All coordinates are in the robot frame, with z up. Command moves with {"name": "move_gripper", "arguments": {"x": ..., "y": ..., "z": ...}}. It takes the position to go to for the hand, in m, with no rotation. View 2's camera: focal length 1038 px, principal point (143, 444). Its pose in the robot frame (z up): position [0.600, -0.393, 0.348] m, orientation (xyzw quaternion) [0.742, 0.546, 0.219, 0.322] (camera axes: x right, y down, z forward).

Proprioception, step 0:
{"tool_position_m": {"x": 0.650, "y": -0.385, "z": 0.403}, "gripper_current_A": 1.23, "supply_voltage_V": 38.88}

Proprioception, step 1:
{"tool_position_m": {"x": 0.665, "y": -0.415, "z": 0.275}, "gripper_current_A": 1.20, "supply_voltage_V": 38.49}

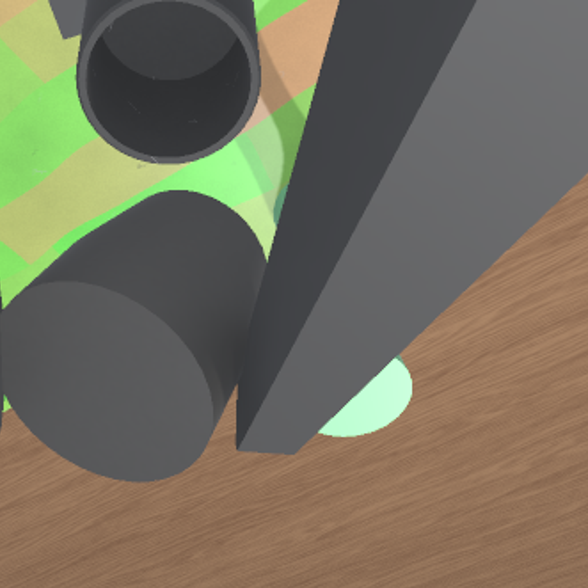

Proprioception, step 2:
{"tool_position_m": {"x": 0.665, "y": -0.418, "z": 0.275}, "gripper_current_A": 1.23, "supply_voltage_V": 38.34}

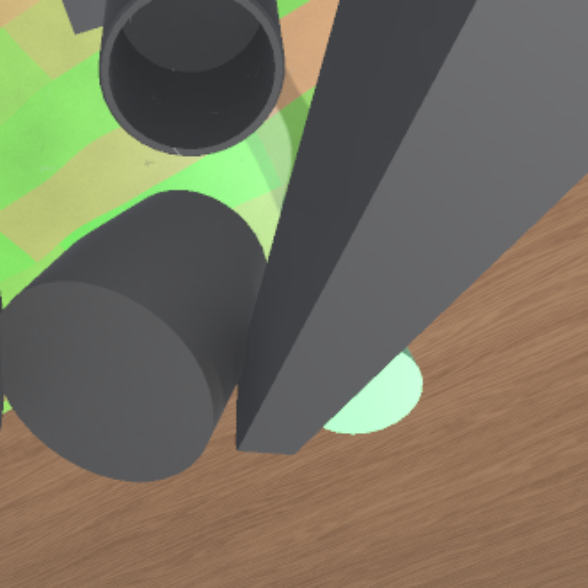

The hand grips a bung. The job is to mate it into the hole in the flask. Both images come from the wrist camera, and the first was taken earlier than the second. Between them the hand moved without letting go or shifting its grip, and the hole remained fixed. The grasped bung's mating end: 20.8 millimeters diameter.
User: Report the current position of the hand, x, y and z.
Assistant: {"x": 0.665, "y": -0.418, "z": 0.275}
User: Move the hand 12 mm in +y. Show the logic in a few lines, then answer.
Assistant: Now at {"x": 0.665, "y": -0.418, "z": 0.275}
Move by {"x": 0.000, "y": 0.012, "z": 0.000}
x: 0.665 + 0.000 = 0.665
y: -0.418 + 0.012 = -0.406
z: 0.275 + 0.000 = 0.275
Answer: {"name": "move_gripper", "arguments": {"x": 0.665, "y": -0.406, "z": 0.275}}
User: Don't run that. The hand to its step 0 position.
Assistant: {"name": "move_gripper", "arguments": {"x": 0.650, "y": -0.385, "z": 0.403}}
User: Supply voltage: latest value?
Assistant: 38.34 V
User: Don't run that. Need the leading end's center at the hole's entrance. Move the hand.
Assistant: {"name": "move_gripper", "arguments": {"x": 0.663, "y": -0.417, "z": 0.236}}
